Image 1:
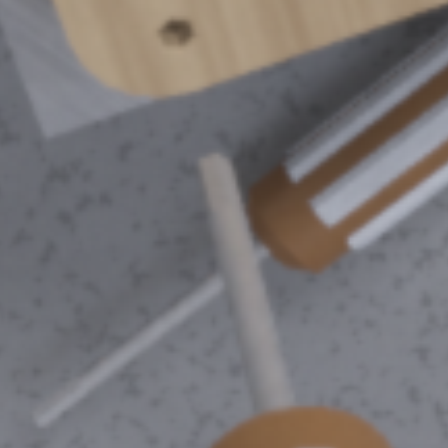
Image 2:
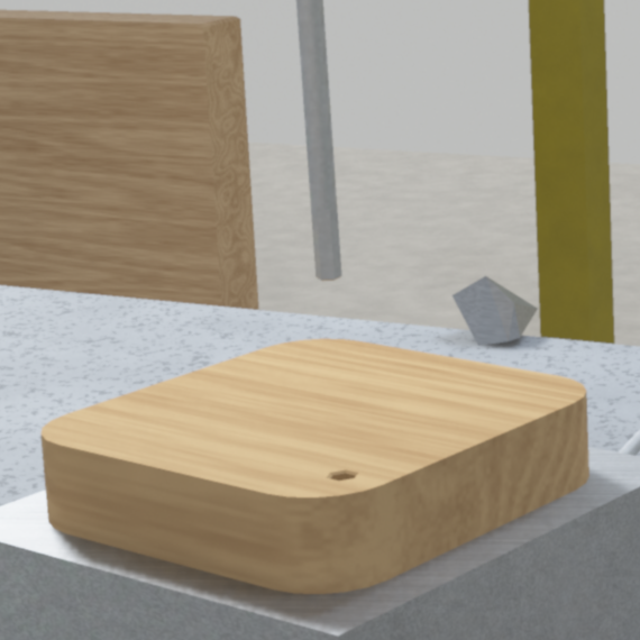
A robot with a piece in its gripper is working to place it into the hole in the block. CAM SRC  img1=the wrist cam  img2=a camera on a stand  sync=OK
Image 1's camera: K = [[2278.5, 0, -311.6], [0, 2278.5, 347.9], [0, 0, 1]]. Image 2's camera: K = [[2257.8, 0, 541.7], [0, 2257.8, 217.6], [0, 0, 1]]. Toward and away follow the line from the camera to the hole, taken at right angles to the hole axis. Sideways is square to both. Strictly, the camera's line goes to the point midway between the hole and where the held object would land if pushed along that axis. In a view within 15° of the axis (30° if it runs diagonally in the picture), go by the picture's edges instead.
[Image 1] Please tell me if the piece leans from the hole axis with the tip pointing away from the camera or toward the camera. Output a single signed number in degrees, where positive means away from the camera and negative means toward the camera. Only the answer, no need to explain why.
-1
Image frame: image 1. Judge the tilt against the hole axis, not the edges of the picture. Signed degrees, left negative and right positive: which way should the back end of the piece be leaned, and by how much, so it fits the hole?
+2°
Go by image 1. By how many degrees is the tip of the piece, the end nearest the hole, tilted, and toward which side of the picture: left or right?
2° to the right
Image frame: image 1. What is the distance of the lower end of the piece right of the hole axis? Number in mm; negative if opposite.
-0.6
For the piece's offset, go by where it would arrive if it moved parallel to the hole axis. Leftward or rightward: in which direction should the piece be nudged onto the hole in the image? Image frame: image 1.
Rightward
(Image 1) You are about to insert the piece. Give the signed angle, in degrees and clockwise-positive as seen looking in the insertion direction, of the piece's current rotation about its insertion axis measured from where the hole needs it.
+23°
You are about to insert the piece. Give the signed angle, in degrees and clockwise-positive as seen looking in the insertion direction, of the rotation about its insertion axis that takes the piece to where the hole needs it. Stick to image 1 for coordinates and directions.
-23°
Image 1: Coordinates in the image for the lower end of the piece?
[213, 166]
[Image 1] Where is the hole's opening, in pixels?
[176, 35]
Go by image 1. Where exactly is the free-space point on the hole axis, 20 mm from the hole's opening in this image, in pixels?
[205, 123]
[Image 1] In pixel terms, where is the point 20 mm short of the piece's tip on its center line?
[241, 278]
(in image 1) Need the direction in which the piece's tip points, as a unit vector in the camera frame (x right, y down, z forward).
[0.05, -0.59, 0.81]
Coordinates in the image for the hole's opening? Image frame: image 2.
[342, 475]
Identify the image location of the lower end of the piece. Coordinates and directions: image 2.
[329, 278]
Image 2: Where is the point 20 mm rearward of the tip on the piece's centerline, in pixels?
[318, 134]
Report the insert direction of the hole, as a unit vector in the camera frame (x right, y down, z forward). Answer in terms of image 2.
[0.04, 0.98, 0.21]
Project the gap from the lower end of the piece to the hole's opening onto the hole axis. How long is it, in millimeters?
28.3 mm
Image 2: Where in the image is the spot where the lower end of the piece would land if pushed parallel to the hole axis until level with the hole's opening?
[340, 476]
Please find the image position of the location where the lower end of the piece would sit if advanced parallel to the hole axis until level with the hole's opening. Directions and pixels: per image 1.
[171, 38]
